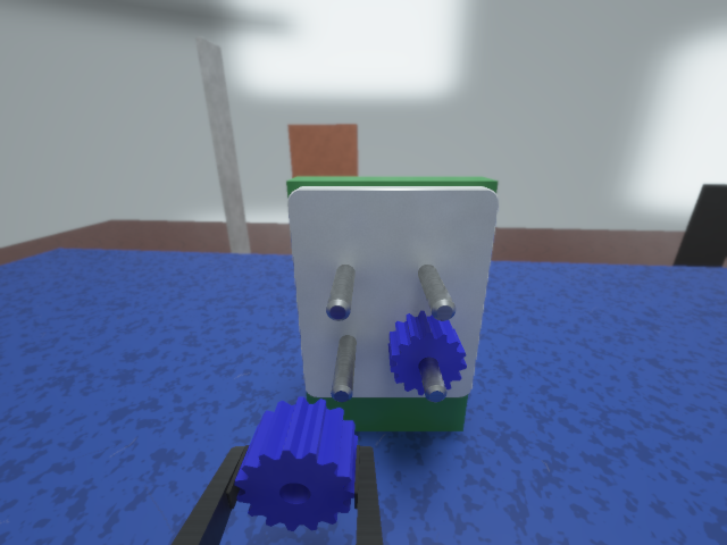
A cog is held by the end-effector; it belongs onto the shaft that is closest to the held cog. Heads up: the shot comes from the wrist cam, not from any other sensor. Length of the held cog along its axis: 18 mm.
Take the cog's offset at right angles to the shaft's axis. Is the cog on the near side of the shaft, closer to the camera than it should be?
No
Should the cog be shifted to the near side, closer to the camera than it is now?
Yes
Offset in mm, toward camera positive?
-3 mm
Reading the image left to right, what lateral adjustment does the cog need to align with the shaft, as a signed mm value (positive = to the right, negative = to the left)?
+9 mm
